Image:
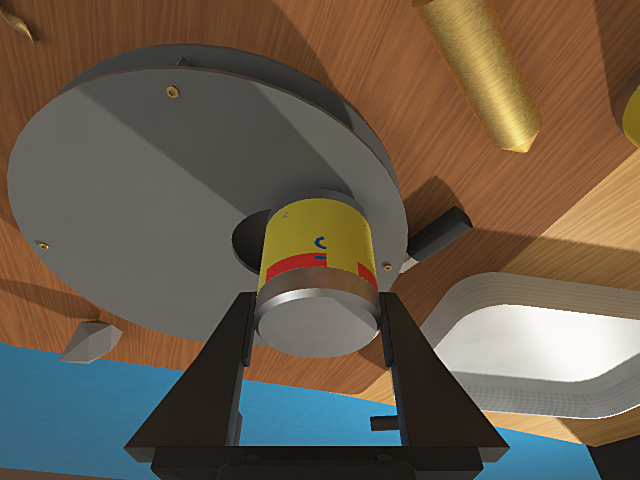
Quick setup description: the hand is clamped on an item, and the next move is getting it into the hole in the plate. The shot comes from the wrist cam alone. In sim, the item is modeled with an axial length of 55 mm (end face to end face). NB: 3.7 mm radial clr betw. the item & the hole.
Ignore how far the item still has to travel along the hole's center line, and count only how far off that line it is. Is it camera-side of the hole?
Yes.
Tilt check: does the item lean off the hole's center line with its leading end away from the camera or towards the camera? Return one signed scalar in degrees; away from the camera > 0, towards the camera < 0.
0
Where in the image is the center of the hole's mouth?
[285, 248]
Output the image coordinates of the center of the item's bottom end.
[318, 225]
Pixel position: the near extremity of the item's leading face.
[321, 189]
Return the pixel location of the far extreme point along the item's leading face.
[315, 256]
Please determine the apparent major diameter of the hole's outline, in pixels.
108 px
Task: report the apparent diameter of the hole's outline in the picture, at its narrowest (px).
72 px
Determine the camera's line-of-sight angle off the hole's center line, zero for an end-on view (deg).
48°
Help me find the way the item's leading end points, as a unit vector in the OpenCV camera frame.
[0.00, -0.72, 0.69]
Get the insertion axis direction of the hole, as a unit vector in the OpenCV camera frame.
[0.00, -0.72, 0.69]
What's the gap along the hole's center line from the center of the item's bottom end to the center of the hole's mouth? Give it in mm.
3.0 mm
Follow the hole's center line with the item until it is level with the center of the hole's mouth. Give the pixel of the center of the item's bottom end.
[318, 221]
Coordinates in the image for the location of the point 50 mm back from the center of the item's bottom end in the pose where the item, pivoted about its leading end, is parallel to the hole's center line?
[317, 318]
